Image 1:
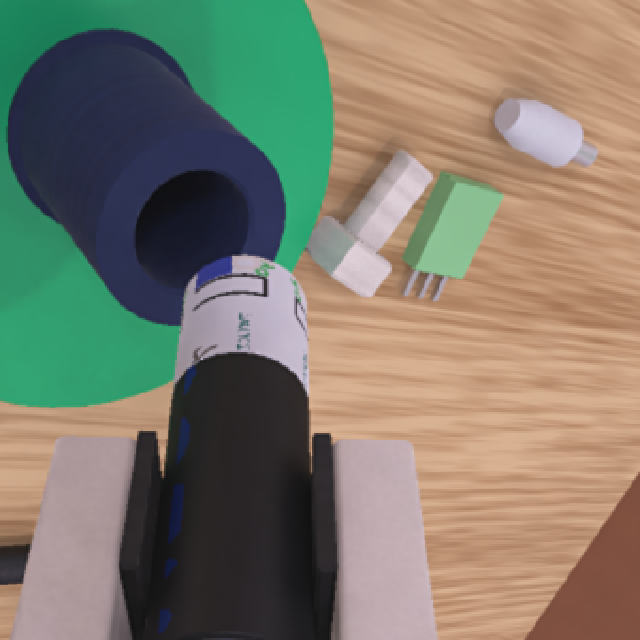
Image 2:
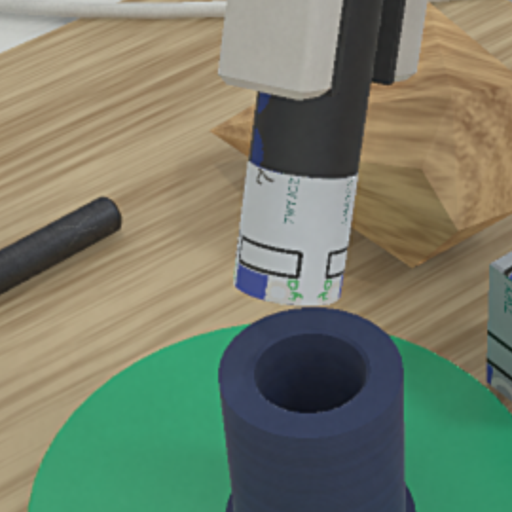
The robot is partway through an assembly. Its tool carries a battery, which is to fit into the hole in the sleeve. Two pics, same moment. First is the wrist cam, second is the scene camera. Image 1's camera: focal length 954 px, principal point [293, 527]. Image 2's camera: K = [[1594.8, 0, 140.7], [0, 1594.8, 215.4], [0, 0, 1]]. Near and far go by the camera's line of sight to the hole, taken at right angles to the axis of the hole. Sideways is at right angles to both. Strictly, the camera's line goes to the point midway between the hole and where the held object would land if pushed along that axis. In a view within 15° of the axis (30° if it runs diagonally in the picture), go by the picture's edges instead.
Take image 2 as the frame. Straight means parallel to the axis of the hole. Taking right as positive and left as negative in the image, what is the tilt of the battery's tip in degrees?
-11°
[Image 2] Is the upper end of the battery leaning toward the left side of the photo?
No
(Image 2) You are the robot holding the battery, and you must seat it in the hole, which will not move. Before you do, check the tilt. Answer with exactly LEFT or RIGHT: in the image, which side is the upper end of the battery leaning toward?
RIGHT
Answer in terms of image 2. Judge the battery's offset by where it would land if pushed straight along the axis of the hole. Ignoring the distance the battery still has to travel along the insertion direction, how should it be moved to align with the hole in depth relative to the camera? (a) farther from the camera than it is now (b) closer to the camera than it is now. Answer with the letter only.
b
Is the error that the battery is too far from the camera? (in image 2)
Yes
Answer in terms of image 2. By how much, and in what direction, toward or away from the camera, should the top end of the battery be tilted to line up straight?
25° toward the camera
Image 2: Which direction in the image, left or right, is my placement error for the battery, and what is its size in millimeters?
Left, 3.1 mm
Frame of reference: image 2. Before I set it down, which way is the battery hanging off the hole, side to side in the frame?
Left
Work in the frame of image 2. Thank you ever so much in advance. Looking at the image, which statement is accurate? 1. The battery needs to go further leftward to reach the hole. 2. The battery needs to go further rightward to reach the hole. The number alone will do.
2
